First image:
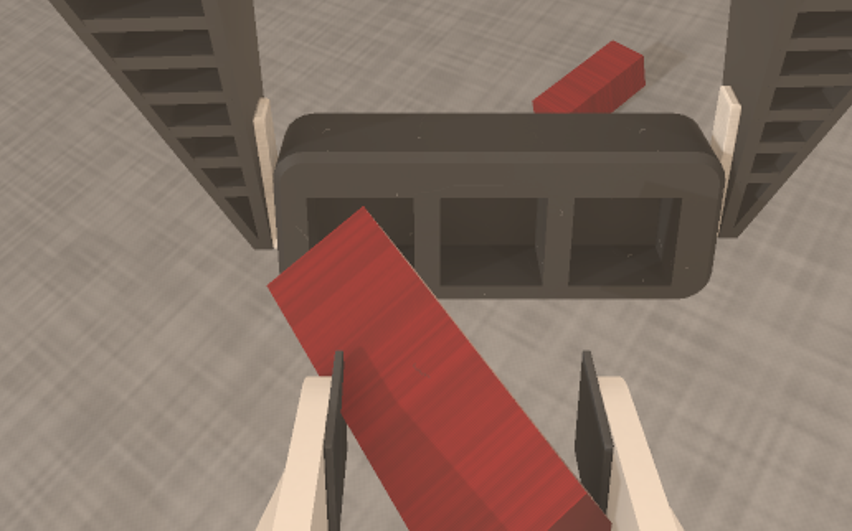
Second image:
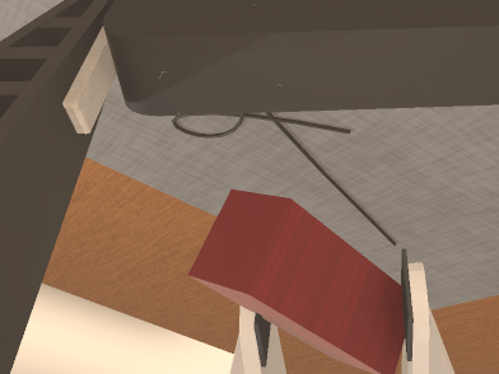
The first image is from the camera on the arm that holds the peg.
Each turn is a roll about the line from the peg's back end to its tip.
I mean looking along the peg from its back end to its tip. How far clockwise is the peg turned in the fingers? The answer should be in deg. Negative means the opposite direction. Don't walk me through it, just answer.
-26
